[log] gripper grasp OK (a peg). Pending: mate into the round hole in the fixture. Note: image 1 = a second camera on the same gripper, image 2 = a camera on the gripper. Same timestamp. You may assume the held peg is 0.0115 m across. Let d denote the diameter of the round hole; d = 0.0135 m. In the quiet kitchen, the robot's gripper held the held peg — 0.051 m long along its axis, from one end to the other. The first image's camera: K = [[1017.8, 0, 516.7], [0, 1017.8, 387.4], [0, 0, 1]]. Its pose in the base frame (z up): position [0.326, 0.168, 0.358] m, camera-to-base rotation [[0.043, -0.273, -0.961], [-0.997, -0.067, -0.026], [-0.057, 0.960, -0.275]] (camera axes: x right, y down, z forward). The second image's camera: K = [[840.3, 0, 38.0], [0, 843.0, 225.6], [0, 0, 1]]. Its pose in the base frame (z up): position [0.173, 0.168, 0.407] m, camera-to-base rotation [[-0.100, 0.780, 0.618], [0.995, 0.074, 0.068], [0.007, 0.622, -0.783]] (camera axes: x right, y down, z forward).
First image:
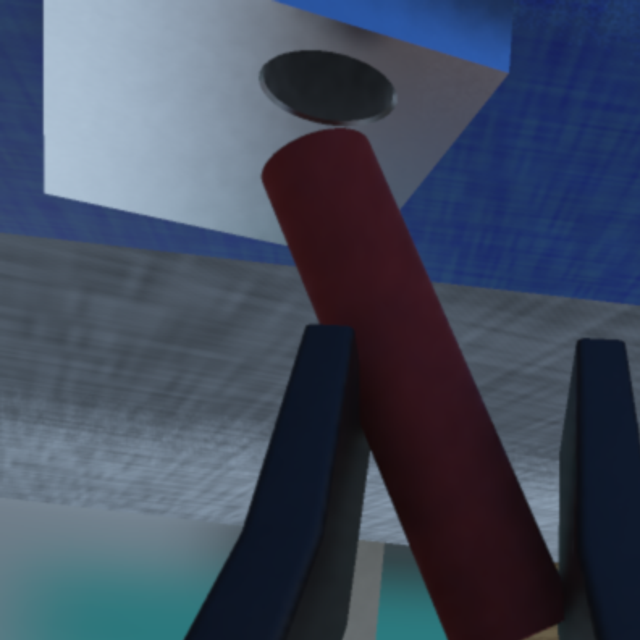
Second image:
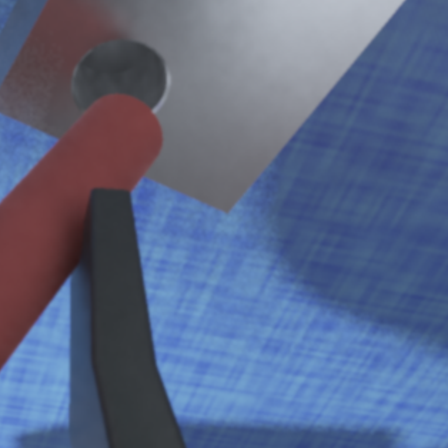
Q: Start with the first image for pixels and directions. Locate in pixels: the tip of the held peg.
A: (316, 163)
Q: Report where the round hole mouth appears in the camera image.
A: (328, 90)
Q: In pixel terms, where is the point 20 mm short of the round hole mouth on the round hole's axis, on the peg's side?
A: (306, 266)
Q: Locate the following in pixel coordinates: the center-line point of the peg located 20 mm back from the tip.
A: (389, 336)
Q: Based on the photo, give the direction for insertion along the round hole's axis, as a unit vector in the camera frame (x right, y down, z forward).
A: [0.06, -0.96, 0.28]
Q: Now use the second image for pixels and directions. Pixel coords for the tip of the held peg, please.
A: (123, 132)
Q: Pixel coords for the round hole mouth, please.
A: (120, 84)
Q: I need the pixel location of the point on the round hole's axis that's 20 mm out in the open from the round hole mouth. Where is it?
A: (133, 162)
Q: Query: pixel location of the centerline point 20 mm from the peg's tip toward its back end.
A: (61, 206)
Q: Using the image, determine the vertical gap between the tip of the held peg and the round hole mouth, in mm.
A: 9.6
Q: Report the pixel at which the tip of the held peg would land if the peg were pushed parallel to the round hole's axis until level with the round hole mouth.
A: (117, 97)
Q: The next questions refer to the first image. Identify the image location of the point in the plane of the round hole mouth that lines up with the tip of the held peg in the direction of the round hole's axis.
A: (326, 79)
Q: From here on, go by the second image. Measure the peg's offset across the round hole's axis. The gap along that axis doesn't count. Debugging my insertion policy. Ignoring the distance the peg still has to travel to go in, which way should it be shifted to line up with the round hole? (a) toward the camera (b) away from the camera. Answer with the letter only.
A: a
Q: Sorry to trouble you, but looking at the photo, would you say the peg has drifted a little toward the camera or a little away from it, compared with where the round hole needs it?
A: away
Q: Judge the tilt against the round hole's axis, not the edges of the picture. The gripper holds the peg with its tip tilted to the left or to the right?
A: The tip is tilted to the right.
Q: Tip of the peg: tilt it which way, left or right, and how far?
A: 25.5° to the left
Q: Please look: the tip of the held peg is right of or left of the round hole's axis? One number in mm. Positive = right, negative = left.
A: -0.7
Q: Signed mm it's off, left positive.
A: 0.7 mm
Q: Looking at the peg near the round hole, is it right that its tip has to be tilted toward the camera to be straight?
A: Yes
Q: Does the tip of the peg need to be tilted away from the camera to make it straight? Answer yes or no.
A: no
